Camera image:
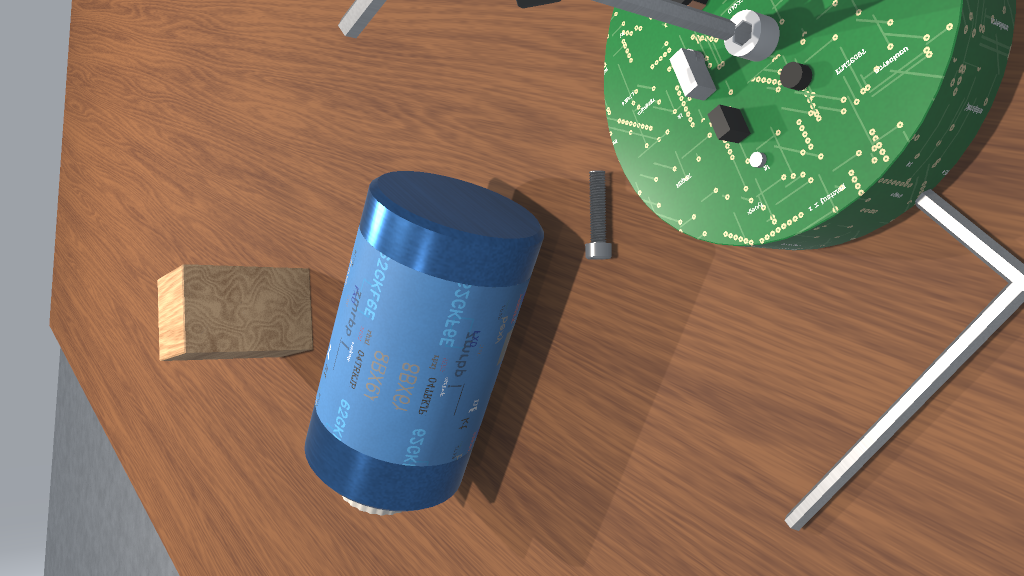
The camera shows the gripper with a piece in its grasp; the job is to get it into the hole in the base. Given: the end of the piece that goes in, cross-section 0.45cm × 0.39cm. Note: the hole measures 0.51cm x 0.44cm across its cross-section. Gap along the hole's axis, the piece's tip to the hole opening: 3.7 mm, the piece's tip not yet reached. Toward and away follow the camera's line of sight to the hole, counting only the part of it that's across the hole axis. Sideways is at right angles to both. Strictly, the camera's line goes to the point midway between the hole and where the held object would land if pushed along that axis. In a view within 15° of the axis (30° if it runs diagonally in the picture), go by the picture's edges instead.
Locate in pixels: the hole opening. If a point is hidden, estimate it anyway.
[742, 33]

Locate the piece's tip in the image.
[728, 30]

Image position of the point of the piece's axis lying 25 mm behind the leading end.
[646, 4]

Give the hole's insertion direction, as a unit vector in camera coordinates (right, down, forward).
[0.80, 0.02, 0.61]

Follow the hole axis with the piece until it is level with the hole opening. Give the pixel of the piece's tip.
[739, 33]

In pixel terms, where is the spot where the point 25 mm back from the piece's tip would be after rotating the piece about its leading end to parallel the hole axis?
[646, 4]

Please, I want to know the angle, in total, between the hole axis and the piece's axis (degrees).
0°
